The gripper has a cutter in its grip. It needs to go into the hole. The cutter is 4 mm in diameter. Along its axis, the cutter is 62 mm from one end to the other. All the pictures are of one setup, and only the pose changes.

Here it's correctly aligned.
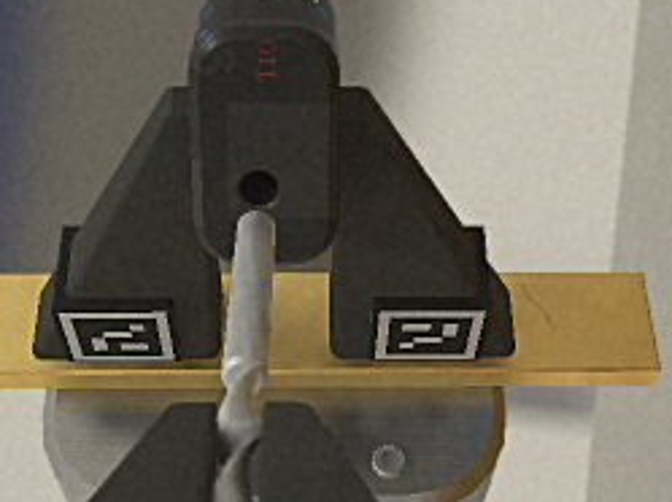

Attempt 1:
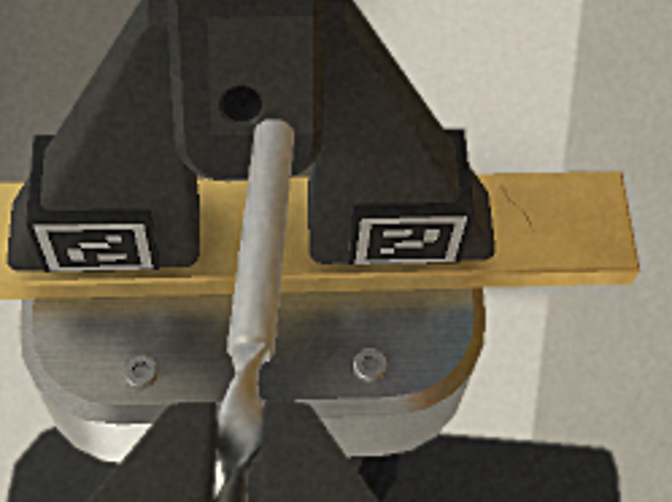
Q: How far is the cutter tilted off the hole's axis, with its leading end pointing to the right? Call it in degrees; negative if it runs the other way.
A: 5

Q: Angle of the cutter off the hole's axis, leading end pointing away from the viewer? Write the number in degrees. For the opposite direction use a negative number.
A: -14

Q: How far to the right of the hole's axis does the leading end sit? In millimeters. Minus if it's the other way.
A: 3.4
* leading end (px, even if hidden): x=274, y=131
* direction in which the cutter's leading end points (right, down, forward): [0.03, -0.69, 0.72]

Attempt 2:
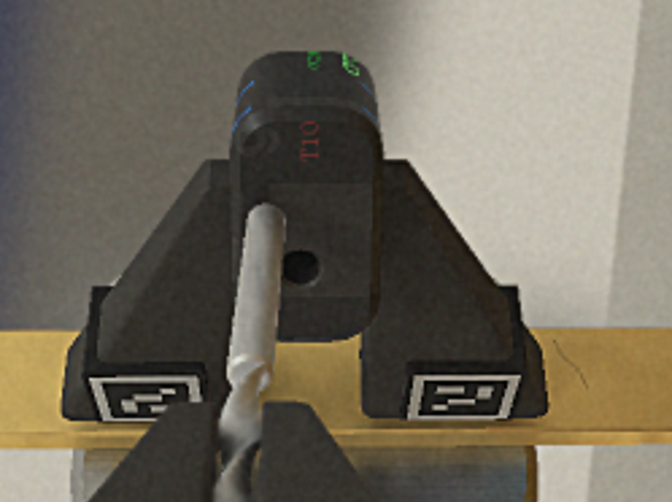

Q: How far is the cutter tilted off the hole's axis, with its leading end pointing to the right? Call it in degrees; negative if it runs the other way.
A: 1

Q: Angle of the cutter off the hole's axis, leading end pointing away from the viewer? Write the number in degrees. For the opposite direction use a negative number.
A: -1

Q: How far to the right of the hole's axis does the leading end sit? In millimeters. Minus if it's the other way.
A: -3.8
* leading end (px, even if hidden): x=266, y=218
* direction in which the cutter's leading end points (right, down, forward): [-0.01, -0.43, 0.90]

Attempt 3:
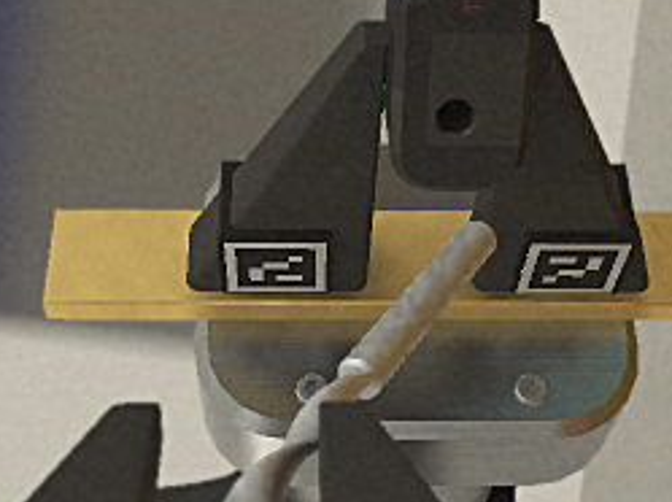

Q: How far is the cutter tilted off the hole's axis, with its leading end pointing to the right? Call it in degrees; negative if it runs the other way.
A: 28

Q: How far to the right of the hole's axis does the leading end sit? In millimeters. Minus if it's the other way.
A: -0.8
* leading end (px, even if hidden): x=479, y=236
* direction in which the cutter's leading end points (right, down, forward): [0.46, -0.39, 0.80]

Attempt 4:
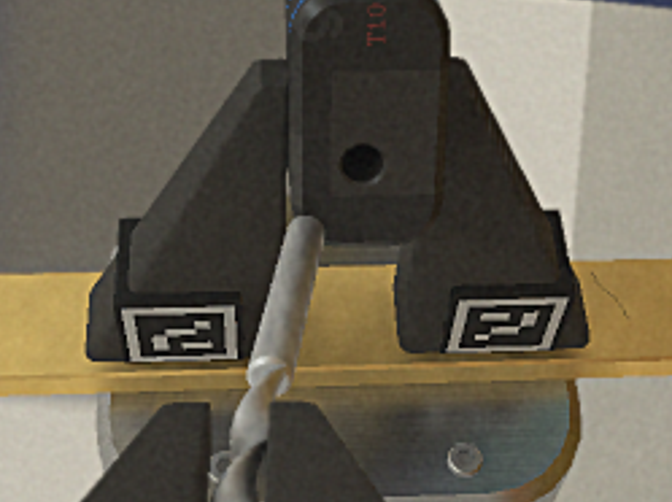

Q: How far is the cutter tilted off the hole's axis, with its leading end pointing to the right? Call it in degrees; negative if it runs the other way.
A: 9

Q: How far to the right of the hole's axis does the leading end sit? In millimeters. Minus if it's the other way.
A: -6.9
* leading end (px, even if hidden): x=306, y=230
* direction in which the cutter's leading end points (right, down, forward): [0.09, -0.40, 0.91]

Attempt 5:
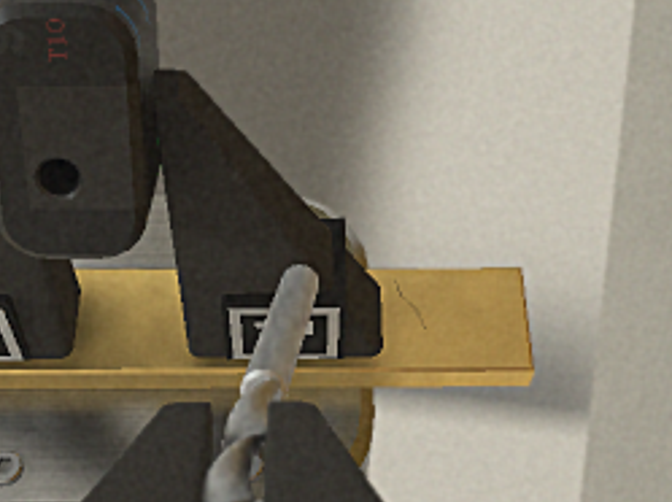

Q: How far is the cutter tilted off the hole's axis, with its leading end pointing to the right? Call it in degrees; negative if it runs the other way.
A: 9

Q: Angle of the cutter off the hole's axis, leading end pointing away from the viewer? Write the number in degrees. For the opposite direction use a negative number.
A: 9

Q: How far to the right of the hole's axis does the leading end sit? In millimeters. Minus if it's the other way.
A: 27.3
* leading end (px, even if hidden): x=300, y=281
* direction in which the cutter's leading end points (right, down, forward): [0.08, -0.24, 0.97]

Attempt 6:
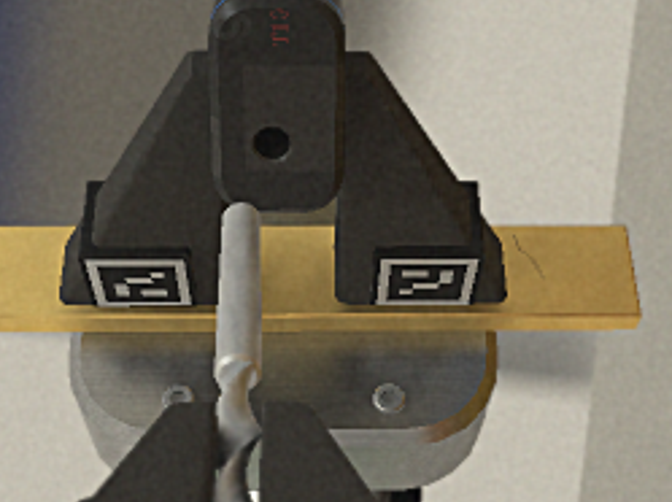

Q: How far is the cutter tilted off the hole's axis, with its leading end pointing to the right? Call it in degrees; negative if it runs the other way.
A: -2

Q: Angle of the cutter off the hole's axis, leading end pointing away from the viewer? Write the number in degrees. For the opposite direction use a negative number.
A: 0

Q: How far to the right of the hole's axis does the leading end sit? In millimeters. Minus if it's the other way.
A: -2.9
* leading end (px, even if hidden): x=241, y=217
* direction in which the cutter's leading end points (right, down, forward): [-0.06, -0.44, 0.90]

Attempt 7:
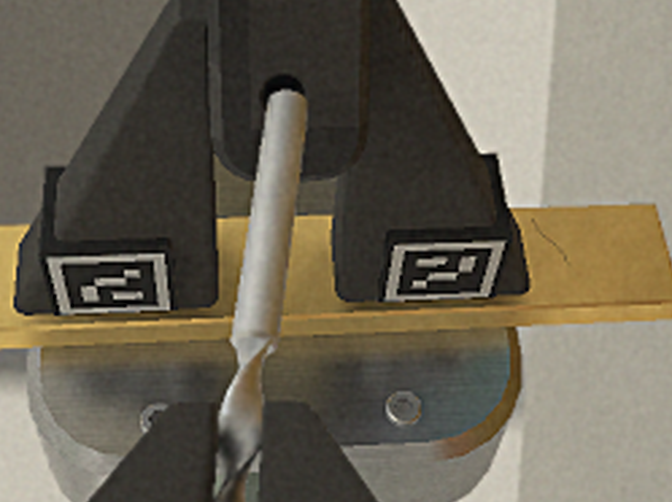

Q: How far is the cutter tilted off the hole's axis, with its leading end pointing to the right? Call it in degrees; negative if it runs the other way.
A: 13

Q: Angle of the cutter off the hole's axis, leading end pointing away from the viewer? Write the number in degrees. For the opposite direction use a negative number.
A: -26

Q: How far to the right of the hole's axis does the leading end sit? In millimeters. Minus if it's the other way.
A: 0.4
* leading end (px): x=288, y=101
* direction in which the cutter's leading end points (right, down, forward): [0.08, -0.77, 0.63]
